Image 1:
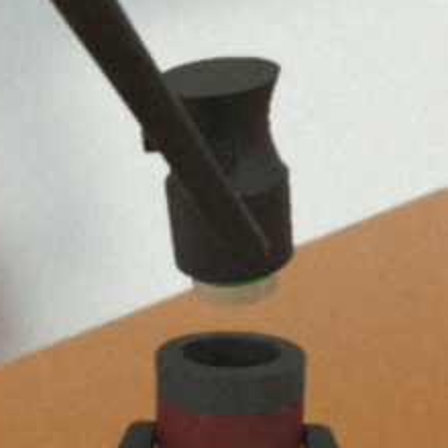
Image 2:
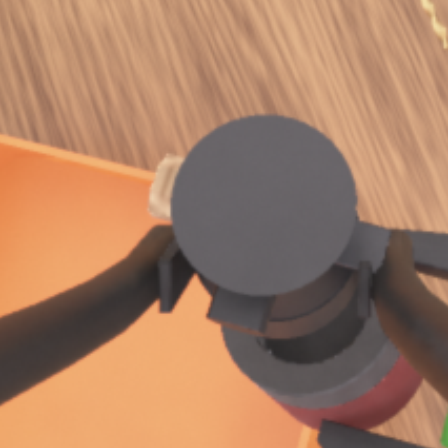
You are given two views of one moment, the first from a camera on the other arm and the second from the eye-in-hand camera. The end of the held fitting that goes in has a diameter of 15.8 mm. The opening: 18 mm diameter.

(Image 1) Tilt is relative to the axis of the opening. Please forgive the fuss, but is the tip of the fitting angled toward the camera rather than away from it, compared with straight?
No

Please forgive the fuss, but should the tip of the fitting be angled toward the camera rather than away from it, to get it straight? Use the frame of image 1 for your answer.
Yes

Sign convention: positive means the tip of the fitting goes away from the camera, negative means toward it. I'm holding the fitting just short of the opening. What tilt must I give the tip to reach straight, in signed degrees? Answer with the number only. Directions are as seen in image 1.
-15

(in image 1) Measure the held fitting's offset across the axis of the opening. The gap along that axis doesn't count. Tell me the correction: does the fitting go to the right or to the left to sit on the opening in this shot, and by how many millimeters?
To the left, 1 millimeter

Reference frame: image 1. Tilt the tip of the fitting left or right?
Left

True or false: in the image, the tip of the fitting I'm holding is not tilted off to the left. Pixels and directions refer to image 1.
True

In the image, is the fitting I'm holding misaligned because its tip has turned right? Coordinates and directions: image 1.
Yes
